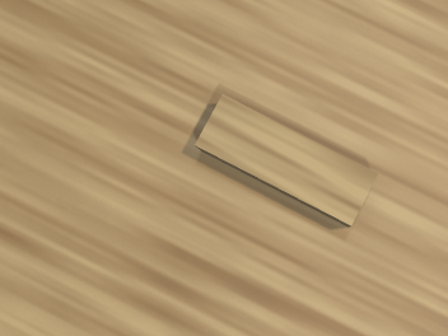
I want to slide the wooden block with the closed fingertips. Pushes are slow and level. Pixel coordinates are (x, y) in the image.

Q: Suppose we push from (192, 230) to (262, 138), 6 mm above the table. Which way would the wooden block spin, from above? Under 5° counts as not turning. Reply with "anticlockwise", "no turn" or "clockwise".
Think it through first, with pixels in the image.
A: In the image, it goes mostly up.
The center of mass is at (286, 162).
The push's line passes left of the center of mass.
Pushing up, left of the center of mass, turns it clockwise.
Answer: clockwise
